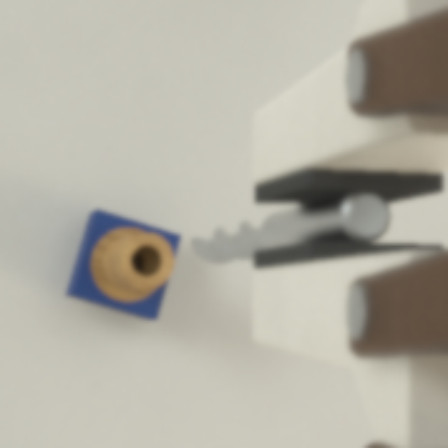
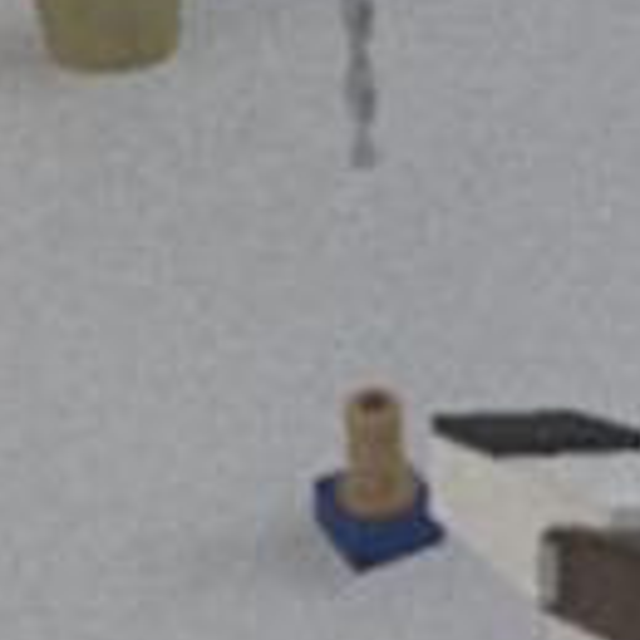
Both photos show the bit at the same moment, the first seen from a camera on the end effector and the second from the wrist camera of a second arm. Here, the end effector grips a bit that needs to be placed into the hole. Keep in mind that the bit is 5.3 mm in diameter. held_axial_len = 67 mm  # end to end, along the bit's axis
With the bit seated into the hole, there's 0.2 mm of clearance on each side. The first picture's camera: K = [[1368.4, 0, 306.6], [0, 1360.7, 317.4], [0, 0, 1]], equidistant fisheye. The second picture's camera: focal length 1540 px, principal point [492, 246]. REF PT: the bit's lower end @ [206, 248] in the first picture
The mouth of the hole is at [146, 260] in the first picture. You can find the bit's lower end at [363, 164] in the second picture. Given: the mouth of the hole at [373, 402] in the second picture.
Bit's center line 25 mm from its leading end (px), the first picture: [253, 238]
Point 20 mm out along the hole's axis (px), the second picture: [368, 302]
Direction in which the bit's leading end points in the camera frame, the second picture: [0.00, 0.87, 0.50]
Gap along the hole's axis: 44.9 mm
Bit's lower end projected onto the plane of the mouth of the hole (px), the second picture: [373, 402]
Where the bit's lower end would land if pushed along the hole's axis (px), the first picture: [146, 260]
